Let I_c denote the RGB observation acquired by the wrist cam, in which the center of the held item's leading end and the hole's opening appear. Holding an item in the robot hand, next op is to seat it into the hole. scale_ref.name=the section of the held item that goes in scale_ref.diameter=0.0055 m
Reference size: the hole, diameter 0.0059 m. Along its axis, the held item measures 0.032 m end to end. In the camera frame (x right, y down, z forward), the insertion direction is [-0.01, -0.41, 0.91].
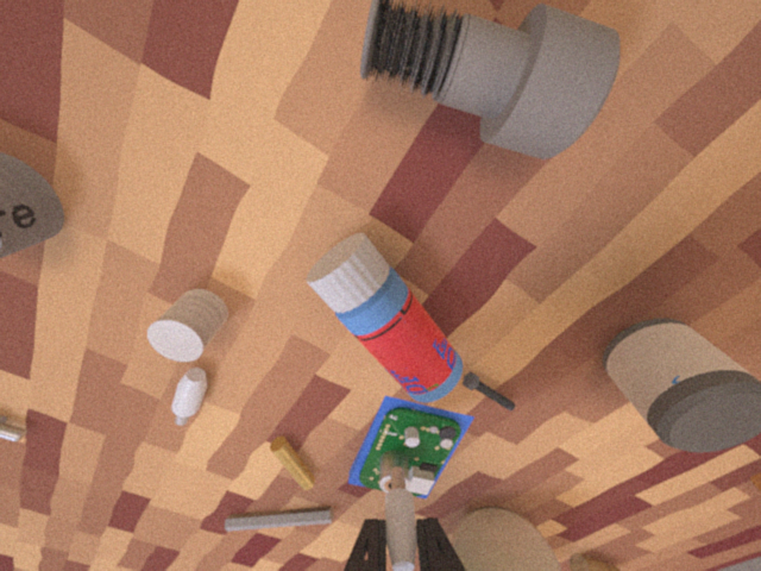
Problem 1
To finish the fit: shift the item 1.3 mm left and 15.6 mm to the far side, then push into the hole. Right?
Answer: Yes. It's already straight, so go ahead.
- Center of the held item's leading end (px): [397, 469]
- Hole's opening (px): [395, 485]
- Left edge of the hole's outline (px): [388, 485]
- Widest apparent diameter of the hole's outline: 14 px
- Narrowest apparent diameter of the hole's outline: 9 px
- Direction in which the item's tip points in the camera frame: [-0.01, -0.41, 0.91]
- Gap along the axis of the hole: 3.8 mm
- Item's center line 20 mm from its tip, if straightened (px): [400, 524]
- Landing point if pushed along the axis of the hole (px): [396, 460]
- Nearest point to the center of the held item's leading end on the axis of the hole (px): [395, 494]
